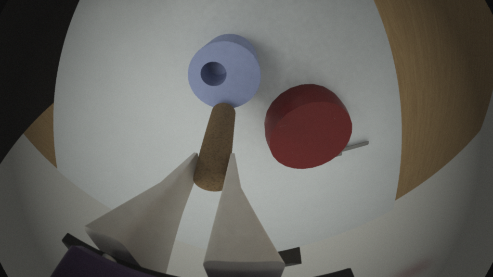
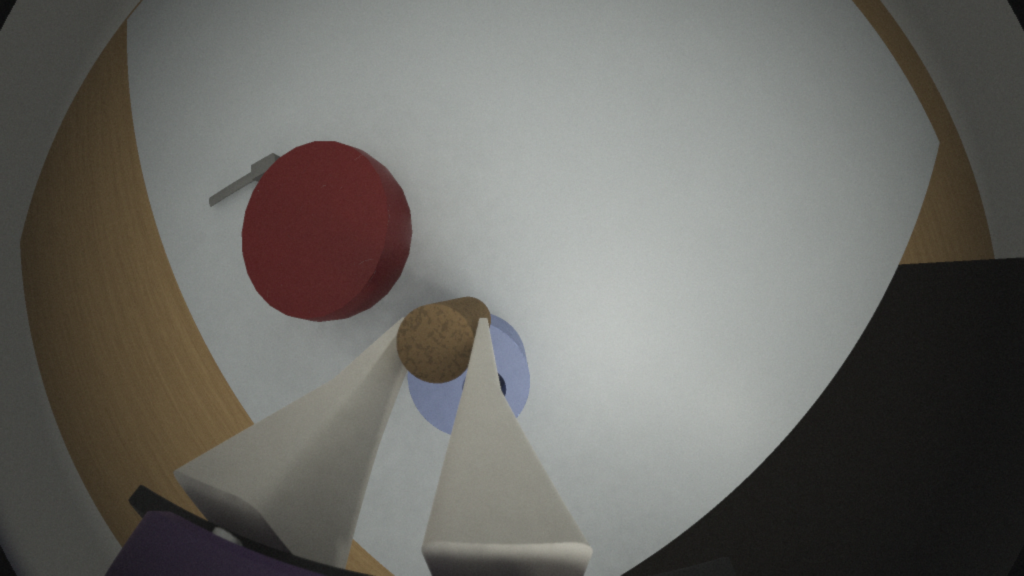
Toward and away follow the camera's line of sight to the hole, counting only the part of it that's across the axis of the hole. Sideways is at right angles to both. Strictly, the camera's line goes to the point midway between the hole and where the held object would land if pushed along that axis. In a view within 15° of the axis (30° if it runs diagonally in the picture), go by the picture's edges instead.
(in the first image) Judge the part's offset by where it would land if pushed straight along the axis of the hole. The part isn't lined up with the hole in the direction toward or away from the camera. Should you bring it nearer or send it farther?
Nearer
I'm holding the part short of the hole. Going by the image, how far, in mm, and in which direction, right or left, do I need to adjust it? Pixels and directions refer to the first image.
20 mm, left
